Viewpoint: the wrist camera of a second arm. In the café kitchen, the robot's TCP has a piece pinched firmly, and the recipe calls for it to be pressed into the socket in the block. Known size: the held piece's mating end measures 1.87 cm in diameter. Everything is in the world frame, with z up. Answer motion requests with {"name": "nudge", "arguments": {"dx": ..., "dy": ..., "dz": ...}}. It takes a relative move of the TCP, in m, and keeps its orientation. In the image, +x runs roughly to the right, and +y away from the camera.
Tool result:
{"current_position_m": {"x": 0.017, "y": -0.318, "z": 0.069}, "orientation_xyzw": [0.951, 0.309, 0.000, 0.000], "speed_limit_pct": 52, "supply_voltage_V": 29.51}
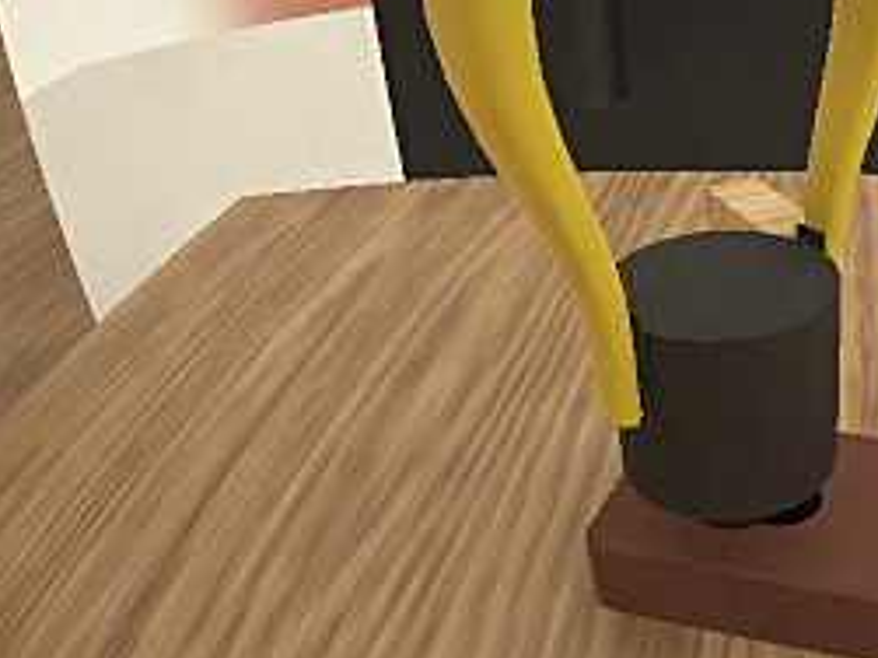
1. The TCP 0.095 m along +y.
{"name": "nudge", "arguments": {"dx": 0.000, "dy": 0.095, "dz": 0.000}}
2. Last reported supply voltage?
29.51 V
